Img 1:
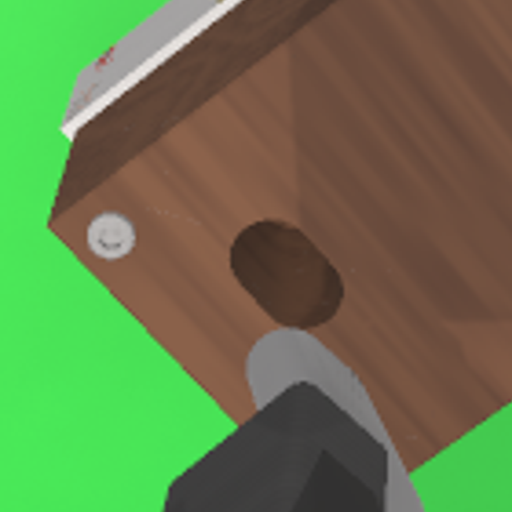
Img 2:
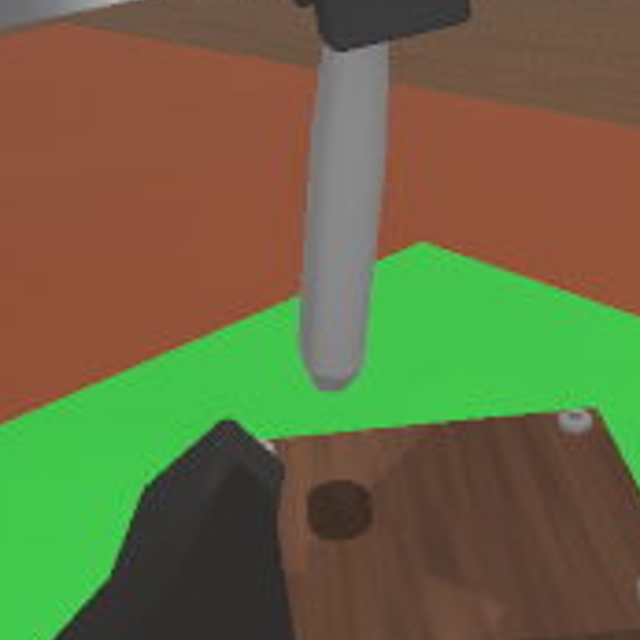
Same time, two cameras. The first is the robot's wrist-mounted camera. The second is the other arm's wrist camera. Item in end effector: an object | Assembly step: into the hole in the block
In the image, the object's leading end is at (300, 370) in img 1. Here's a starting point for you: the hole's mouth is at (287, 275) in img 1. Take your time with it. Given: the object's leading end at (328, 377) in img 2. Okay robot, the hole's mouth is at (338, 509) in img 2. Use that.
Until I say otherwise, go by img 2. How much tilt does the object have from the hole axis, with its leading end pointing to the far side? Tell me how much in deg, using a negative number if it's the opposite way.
-1

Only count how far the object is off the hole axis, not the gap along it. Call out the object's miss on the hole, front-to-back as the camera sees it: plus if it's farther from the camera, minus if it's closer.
-1 mm

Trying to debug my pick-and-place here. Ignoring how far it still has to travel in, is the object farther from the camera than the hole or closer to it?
Closer

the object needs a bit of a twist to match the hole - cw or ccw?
cw

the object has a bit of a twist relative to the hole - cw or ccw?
ccw

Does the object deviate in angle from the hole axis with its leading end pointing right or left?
left
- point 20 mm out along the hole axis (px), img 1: (291, 344)
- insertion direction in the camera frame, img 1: [-0.10, -0.39, 0.91]
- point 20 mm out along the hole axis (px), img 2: (329, 402)
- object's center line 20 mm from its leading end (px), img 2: (339, 248)
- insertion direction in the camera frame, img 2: [0.05, 0.85, 0.53]
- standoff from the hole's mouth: 25 mm
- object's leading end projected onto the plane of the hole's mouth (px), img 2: (340, 513)
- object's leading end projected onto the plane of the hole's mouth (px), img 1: (294, 282)

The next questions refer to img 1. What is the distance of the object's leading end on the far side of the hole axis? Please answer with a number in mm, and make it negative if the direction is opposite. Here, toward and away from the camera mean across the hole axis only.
+1

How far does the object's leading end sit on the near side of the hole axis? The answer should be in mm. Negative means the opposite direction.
-1

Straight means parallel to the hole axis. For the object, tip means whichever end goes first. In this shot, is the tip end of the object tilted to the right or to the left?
It's tilted to the left.

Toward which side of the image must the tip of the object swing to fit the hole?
Right
